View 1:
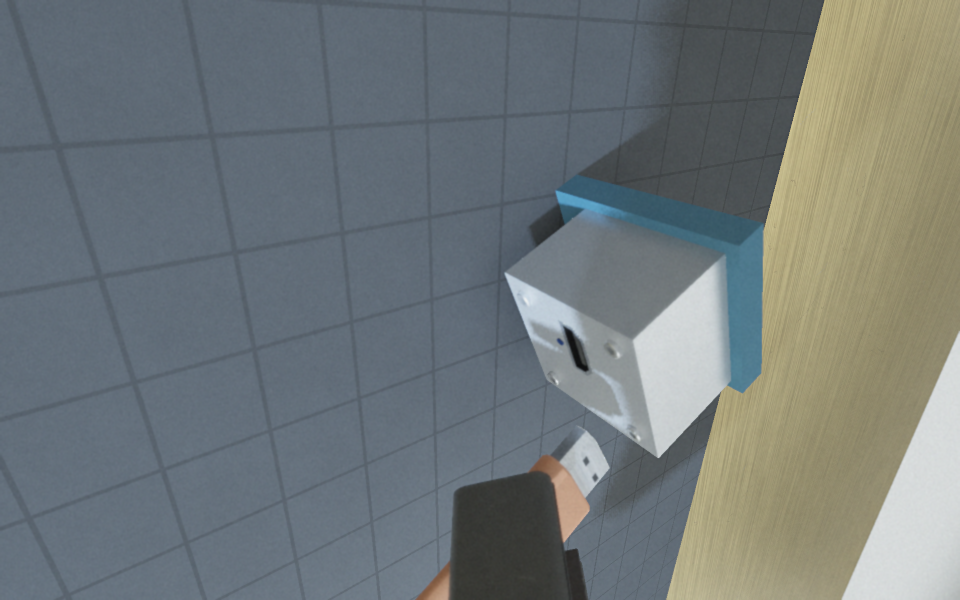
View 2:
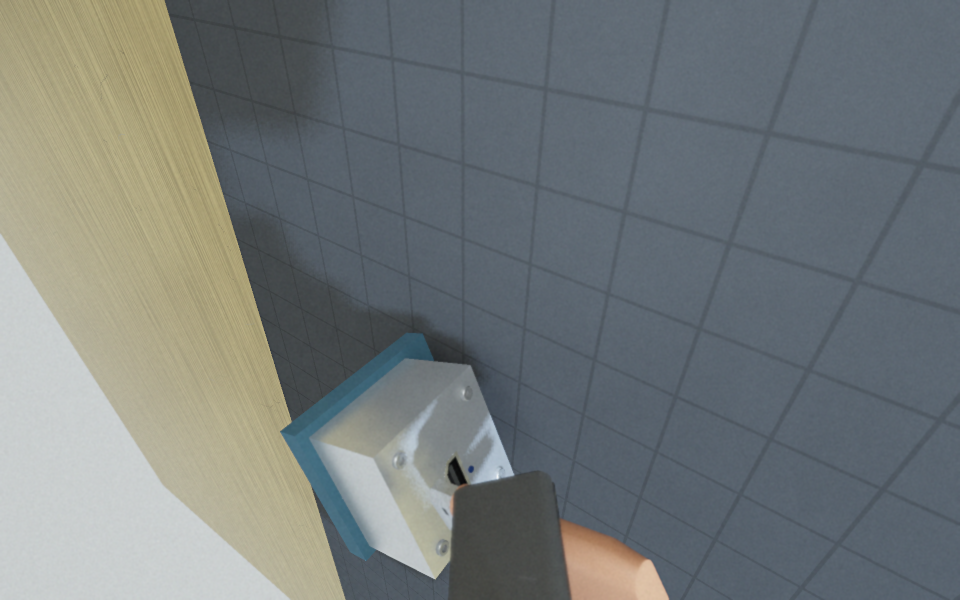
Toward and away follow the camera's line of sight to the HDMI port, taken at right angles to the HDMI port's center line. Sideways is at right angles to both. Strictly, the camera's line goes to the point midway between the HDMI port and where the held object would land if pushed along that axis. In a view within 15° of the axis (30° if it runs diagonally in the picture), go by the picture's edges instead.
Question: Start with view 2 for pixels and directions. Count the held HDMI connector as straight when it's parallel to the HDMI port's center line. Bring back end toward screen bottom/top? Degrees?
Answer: Toward screen top, 2°
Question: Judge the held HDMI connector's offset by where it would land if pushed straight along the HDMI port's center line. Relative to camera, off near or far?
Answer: Near
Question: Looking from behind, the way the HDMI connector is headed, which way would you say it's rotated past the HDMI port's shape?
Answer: Counterclockwise.
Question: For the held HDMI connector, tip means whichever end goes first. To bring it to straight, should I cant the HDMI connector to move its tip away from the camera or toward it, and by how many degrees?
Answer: Tip toward the camera, 4°
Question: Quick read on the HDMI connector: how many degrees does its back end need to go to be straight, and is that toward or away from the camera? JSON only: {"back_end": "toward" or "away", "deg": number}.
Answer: {"back_end": "away", "deg": 4}
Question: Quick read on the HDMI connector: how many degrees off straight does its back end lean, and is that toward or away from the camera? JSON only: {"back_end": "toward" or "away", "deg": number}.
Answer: {"back_end": "toward", "deg": 4}
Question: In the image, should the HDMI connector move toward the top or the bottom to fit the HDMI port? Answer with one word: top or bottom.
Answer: top
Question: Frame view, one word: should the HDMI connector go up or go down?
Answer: up
